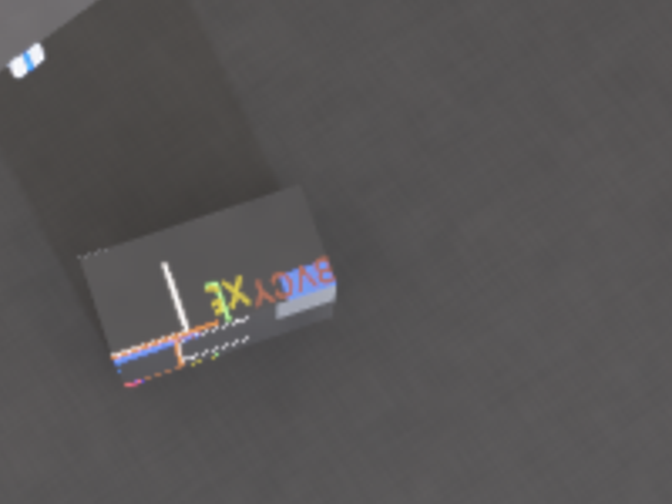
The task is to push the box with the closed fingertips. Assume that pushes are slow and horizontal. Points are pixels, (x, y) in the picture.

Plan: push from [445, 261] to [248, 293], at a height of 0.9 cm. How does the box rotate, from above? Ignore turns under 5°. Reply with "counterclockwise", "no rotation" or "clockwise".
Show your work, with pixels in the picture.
In the picture, it goes mostly left.
The center of mass is at [210, 288]. Projected to the push's height, it's at [212, 298].
The push's line passes through the center of mass.
Pushing left, through the center of mass, slides it with almost no turn.
Answer: no rotation
